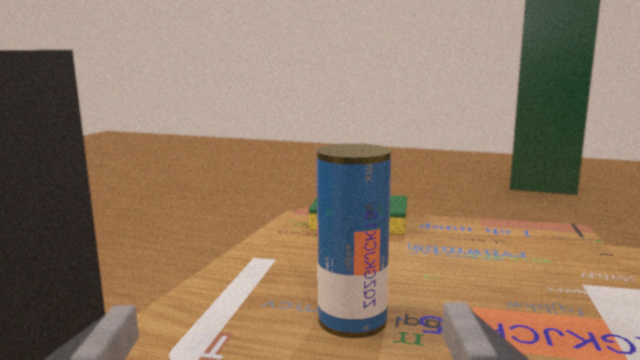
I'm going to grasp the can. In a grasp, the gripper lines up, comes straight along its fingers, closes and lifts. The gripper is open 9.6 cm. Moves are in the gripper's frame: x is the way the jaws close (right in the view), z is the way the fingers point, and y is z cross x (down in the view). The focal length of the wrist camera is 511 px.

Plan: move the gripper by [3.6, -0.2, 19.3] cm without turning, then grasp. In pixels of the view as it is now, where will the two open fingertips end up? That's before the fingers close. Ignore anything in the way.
[288, 173] and [429, 171]

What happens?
It slips out as the fingers close.
